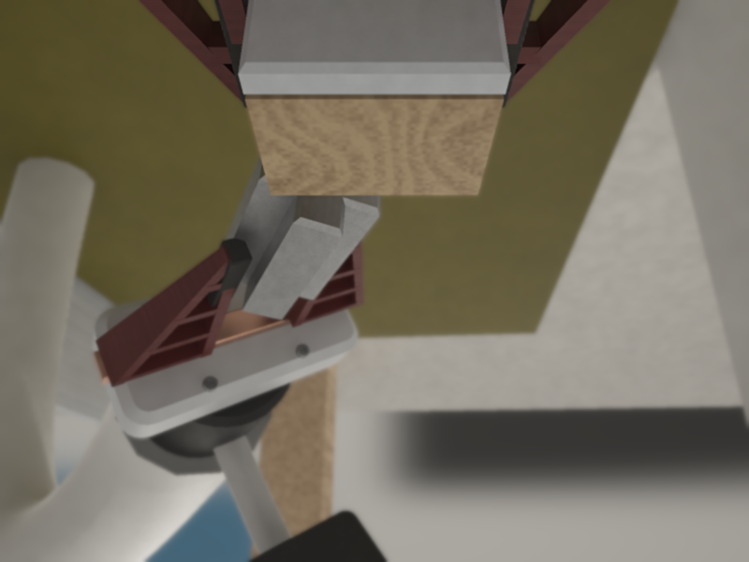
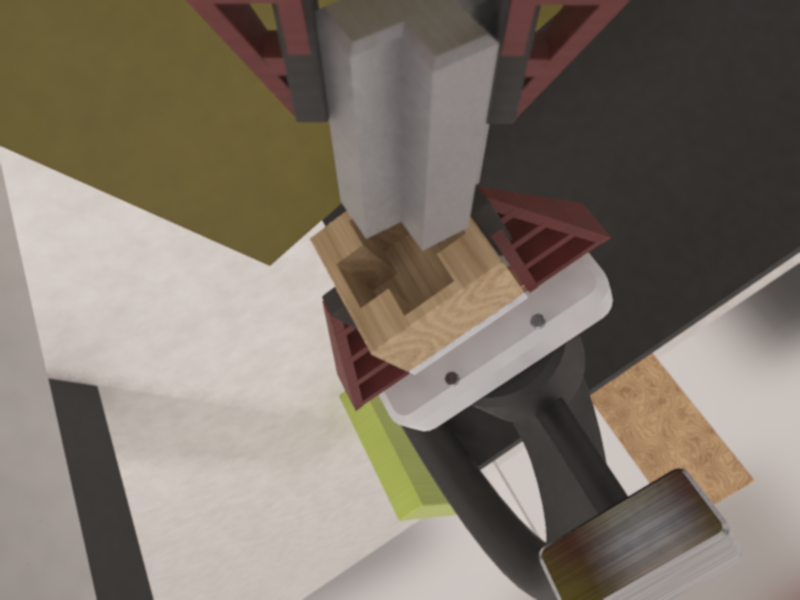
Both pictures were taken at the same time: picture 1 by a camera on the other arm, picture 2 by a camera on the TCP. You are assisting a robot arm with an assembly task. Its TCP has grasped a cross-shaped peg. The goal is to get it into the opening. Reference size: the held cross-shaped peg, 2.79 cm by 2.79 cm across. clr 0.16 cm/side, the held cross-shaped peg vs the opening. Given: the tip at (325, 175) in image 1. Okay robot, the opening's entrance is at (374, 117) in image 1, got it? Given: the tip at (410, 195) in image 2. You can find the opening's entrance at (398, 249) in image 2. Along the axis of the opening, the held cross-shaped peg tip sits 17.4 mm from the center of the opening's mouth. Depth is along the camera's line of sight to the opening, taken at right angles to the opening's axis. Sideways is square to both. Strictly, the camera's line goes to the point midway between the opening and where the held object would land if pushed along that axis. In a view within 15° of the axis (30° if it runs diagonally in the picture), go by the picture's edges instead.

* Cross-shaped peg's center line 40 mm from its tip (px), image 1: (276, 259)
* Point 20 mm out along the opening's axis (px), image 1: (374, 179)
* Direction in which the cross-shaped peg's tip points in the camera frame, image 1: [0.41, -0.44, -0.80]
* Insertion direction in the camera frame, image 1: [0.00, -0.45, -0.89]
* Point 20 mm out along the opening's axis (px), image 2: (363, 217)
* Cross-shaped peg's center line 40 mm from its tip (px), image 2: (413, 41)
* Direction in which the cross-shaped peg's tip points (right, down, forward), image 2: [0.00, 0.46, 0.89]
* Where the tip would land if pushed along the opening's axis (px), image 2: (436, 225)
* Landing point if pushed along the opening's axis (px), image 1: (319, 121)
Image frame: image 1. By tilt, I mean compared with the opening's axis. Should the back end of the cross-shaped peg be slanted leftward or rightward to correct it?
It should be slanted rightward.
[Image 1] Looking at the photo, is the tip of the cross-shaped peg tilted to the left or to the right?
To the right.
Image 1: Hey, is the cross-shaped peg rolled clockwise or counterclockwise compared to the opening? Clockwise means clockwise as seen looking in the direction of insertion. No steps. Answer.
Counterclockwise
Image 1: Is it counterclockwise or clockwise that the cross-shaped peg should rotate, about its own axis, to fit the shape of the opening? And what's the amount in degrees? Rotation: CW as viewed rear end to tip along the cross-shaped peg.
Clockwise, 3 degrees
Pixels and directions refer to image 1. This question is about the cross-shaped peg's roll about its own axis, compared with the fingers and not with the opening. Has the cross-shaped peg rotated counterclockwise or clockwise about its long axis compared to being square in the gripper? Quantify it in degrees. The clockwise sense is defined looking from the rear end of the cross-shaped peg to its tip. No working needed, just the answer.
Counterclockwise, 31 degrees
